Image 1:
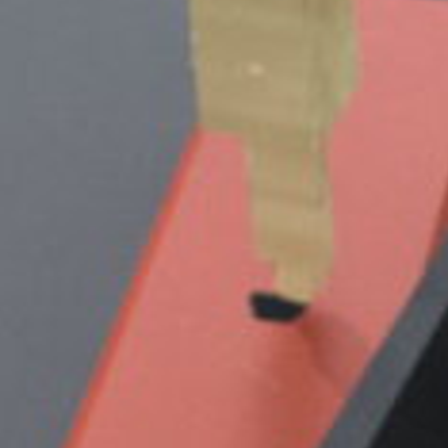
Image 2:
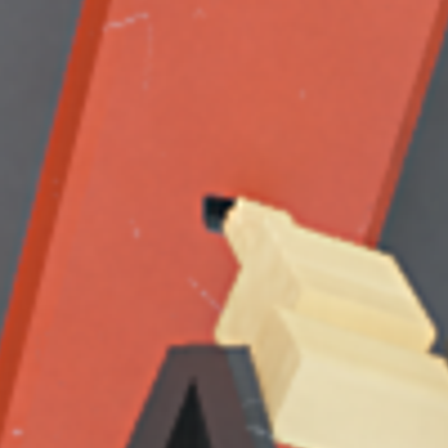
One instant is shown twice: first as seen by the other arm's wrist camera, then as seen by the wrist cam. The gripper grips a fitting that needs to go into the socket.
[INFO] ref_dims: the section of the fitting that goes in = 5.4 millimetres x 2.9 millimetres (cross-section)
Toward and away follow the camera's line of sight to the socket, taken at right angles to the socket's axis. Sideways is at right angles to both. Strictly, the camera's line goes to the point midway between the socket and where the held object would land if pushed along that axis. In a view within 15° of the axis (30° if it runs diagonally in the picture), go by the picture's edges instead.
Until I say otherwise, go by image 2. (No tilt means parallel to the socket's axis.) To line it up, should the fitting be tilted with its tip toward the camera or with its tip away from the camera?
Tilt it 2° with its tip toward the camera.
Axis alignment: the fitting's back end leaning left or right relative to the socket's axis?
right
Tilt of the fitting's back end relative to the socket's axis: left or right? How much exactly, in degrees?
right, 2°
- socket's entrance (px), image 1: (276, 308)
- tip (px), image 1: (298, 292)
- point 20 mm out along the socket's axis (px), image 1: (258, 165)
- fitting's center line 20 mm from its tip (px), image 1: (285, 142)
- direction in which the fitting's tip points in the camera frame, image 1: [0.07, 0.73, 0.68]
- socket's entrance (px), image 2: (230, 216)
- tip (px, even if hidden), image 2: (256, 217)
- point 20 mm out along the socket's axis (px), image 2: (259, 288)
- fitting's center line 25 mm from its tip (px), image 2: (302, 298)
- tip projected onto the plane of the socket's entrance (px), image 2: (254, 212)
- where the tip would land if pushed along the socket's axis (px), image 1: (300, 303)
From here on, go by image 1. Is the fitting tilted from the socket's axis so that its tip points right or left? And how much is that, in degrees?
left, 1°
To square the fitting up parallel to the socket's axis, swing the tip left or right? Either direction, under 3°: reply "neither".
neither
